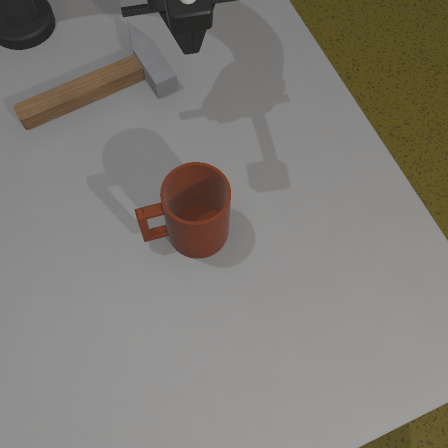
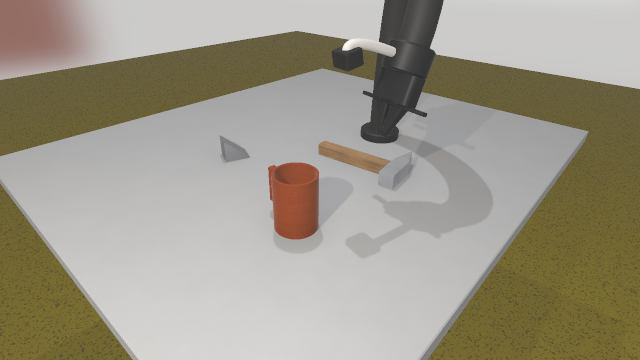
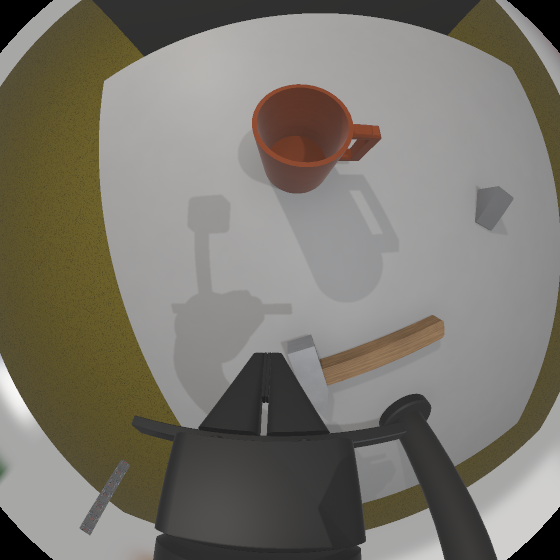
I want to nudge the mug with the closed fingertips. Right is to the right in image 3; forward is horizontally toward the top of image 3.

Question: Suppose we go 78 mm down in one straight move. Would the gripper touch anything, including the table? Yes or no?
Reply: No
